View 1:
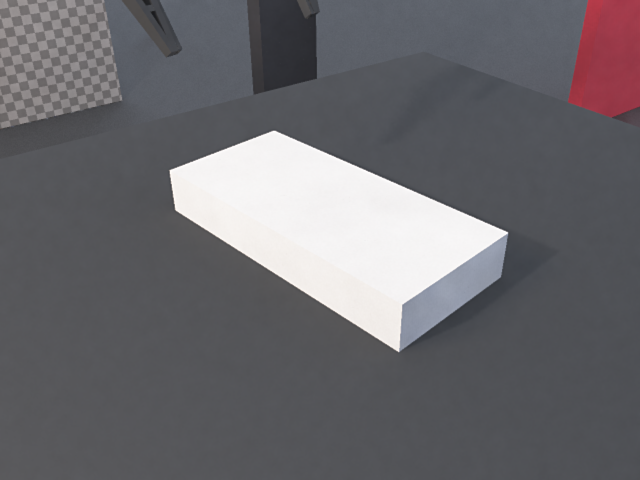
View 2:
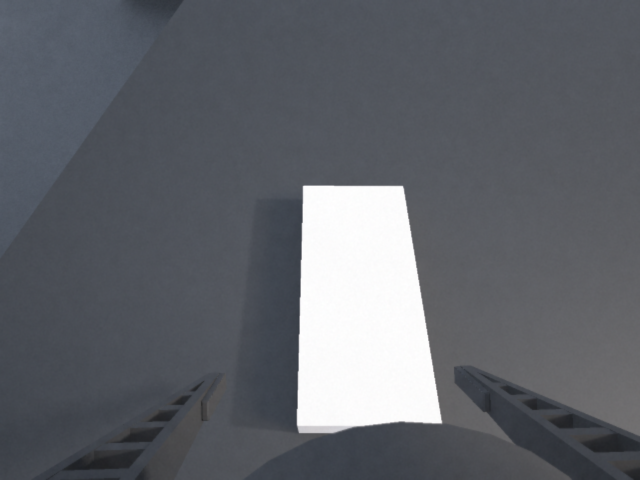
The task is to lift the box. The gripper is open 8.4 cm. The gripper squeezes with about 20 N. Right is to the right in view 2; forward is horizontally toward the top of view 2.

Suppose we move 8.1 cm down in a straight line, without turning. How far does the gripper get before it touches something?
About 6.1 cm
